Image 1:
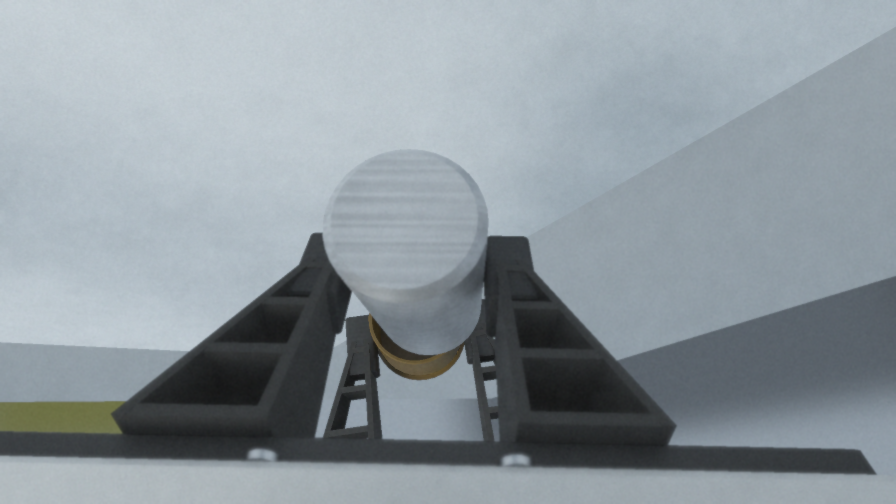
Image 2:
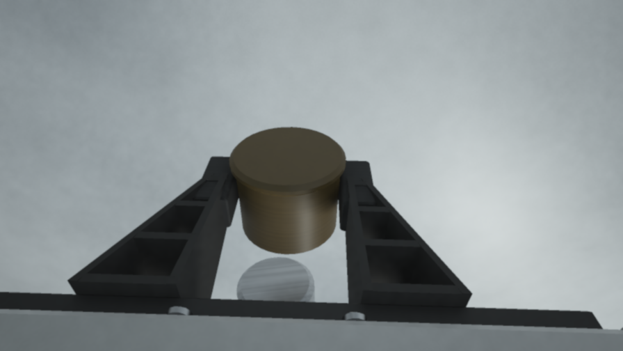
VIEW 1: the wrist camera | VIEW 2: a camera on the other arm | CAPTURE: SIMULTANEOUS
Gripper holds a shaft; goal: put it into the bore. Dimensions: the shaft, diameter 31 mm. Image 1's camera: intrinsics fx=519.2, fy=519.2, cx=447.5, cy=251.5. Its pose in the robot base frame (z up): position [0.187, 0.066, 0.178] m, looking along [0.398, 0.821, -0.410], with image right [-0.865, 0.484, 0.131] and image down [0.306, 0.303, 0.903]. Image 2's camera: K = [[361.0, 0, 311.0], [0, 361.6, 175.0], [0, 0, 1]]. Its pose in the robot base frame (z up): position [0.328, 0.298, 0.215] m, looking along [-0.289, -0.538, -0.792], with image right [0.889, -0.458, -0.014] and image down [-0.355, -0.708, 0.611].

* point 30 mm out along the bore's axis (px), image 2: (290, 274)
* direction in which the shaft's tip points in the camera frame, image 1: [0.04, 0.33, 0.94]
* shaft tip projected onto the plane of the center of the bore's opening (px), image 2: (272, 228)
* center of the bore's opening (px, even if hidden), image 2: (289, 219)
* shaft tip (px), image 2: (275, 282)
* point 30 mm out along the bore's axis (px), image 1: (408, 290)
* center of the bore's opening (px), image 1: (415, 316)
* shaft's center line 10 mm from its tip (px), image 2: (277, 298)
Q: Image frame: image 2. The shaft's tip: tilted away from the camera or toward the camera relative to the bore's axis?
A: away
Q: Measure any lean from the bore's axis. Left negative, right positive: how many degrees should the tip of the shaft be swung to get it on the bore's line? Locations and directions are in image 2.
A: 2°
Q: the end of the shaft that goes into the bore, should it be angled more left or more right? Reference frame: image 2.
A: right
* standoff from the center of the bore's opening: 29.0 mm
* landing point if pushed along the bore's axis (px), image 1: (433, 327)
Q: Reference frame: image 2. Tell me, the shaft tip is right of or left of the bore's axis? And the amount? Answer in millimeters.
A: left, 6.4 mm
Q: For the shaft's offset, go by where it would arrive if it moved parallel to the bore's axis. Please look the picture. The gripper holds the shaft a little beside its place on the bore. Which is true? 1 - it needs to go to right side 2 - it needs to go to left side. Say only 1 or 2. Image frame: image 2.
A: 1
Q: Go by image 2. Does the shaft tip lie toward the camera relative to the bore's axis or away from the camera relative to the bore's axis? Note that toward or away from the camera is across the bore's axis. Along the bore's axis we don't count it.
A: toward
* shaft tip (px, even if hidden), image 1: (429, 304)
